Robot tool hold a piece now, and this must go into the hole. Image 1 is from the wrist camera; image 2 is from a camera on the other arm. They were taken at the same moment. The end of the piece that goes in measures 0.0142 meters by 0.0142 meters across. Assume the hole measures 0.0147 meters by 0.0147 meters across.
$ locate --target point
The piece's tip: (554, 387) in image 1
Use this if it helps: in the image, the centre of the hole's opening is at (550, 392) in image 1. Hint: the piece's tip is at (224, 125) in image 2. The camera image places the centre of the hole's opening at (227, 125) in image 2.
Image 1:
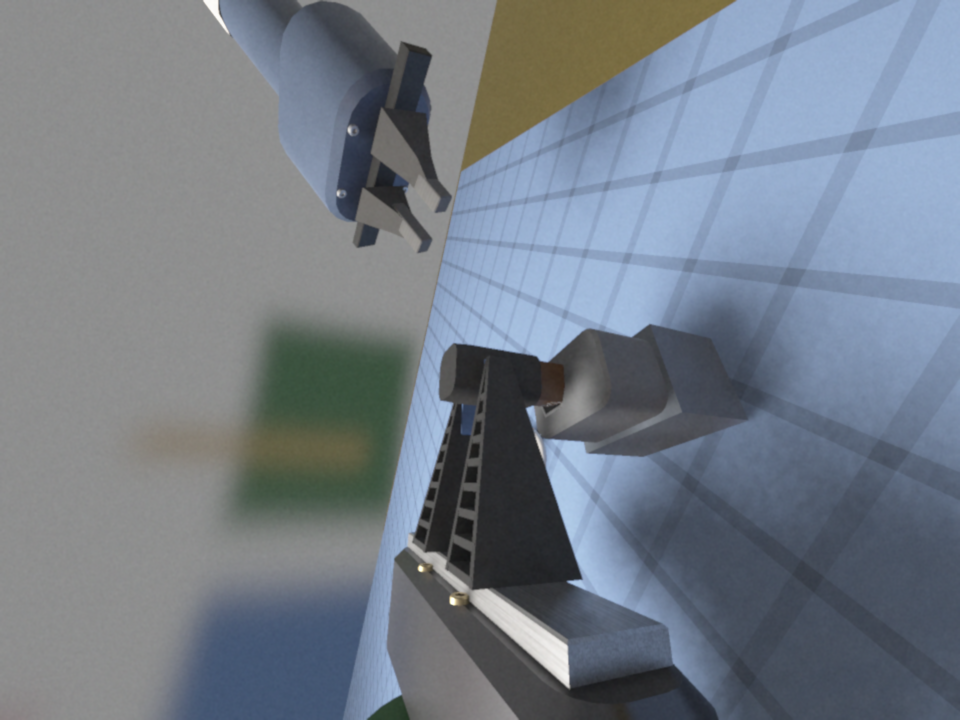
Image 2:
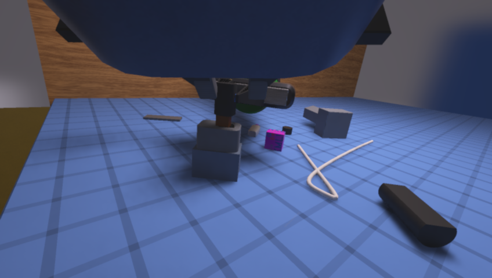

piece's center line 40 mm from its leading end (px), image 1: (456, 373)
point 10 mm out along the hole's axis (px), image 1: (527, 389)
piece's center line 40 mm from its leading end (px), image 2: (226, 86)
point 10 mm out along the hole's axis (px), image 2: (228, 116)
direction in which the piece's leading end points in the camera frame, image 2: [-0.10, 0.94, 0.32]
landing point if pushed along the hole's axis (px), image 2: (224, 125)
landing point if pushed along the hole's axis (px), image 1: (554, 387)

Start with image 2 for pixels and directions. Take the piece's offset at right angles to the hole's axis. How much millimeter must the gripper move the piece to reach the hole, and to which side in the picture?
4 mm to the right

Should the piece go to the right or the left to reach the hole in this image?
The right

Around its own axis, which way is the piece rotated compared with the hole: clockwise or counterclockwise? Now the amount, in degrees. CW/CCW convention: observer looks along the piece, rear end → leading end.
clockwise, 11°
